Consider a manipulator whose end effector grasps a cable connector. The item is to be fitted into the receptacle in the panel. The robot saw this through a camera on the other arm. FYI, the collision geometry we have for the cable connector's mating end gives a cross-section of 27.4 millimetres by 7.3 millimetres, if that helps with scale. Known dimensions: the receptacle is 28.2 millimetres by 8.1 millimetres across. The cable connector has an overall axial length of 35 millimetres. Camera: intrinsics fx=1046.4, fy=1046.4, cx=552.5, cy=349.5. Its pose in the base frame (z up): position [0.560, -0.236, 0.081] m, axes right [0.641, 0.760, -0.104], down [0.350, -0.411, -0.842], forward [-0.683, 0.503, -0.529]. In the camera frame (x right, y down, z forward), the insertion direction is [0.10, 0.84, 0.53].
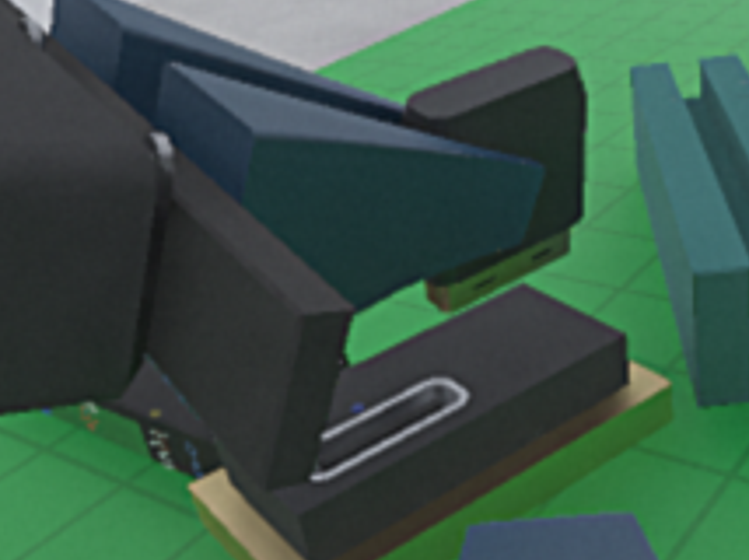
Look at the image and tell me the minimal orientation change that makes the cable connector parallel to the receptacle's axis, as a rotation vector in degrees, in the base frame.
[-1, -12, 0]
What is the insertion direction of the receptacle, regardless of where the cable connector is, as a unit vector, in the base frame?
[0.00, 0.00, -1.00]
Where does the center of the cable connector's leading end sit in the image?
[500, 273]
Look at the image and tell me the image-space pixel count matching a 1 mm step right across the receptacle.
6.4
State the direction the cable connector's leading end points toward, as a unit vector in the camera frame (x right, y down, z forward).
[-0.01, 0.74, 0.67]
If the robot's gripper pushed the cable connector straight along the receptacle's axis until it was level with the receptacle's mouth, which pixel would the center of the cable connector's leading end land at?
[510, 342]
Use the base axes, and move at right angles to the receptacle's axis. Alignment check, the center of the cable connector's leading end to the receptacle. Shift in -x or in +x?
+x
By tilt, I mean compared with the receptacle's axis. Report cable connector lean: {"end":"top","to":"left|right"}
{"end":"top","to":"right"}
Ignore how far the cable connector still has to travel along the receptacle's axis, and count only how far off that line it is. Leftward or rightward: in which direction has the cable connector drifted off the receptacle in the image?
Rightward
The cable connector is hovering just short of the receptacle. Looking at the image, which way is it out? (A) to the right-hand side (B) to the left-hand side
A
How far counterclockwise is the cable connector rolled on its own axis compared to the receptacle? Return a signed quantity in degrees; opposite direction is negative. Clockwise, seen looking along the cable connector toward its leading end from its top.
0.0
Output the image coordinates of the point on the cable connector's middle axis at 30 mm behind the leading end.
[495, 112]
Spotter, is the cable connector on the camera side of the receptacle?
No
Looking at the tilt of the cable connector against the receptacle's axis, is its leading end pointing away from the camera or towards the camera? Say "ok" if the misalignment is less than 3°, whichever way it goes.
away
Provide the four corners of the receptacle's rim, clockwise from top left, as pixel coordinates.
[289, 457], [439, 379], [467, 397], [315, 480]
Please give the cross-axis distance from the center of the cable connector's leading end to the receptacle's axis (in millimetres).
30 mm
